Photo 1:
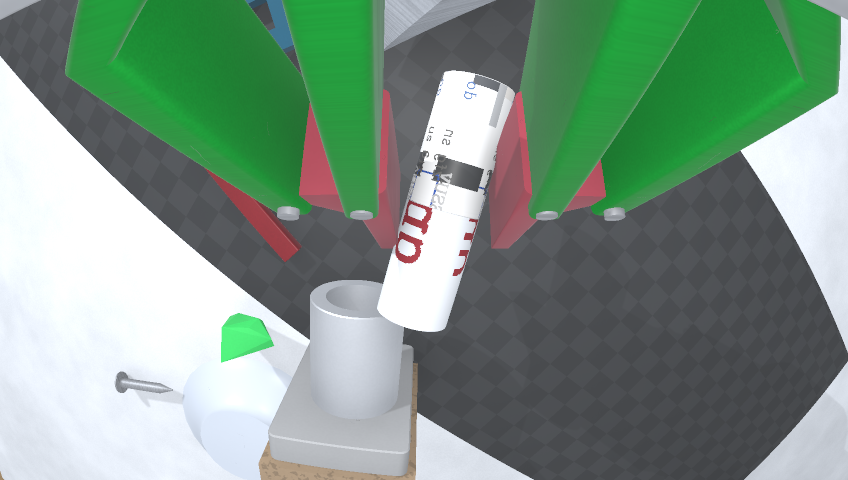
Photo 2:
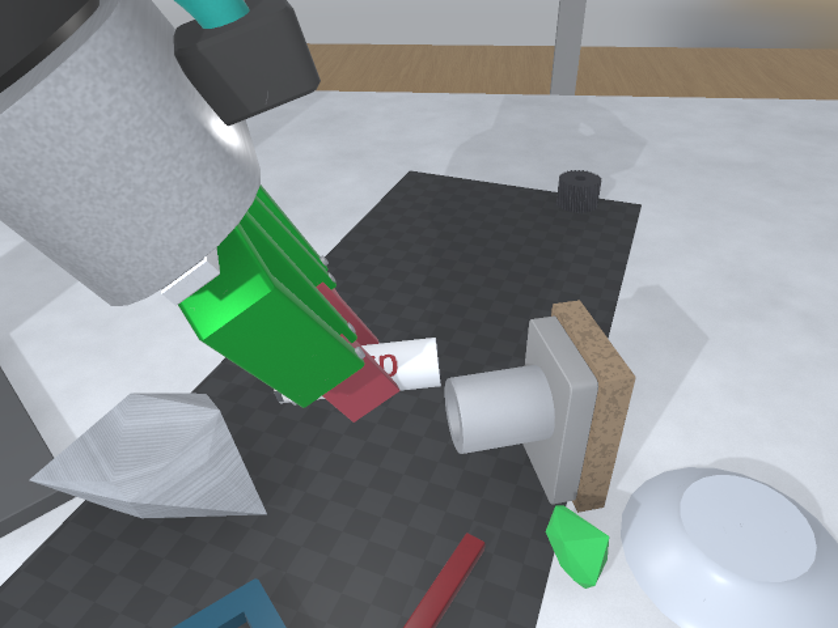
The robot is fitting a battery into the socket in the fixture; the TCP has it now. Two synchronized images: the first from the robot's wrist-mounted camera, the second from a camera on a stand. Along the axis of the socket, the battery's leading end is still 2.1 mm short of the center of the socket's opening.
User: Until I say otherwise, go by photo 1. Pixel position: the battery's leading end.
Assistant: (411,317)
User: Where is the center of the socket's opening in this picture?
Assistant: (358,296)
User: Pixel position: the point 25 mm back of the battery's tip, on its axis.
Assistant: (435,236)
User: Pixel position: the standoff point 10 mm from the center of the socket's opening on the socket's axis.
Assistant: (359,268)
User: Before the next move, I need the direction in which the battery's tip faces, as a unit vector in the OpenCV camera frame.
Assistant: [-0.27, 0.95, 0.16]
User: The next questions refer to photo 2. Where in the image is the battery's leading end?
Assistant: (439,361)
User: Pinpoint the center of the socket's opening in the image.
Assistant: (453,415)
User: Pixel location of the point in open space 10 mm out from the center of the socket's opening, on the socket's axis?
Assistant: (430,419)
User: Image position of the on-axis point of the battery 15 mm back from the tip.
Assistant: (404,365)
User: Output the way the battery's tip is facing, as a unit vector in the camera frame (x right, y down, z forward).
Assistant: [0.99, -0.11, -0.04]
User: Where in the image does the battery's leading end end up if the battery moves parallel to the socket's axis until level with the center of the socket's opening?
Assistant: (443,361)
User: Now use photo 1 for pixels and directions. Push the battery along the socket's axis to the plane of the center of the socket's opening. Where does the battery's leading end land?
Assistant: (410,323)
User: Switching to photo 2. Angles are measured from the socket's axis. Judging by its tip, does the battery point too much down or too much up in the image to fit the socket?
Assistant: down
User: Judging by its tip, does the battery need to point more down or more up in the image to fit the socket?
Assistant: up
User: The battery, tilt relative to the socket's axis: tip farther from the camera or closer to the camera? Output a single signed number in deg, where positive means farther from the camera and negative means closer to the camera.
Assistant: -11
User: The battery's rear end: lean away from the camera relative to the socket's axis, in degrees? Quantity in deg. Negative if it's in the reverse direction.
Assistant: 11
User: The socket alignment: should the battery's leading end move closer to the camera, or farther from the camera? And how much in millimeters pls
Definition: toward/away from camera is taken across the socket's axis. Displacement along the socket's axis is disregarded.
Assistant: 2.2 mm closer
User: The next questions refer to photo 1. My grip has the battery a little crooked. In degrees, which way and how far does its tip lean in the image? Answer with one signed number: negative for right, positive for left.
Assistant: 10°
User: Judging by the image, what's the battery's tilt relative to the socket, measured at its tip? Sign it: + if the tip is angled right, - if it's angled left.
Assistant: -10°
